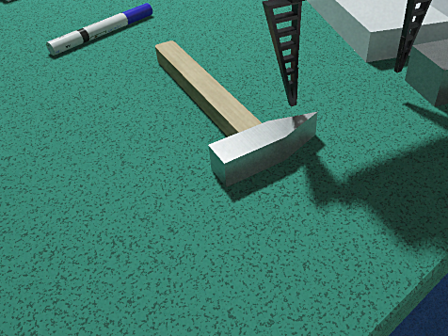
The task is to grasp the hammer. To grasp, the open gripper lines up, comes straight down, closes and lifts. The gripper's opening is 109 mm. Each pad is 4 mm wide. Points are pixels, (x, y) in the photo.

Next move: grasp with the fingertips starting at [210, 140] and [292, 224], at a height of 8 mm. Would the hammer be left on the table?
No.
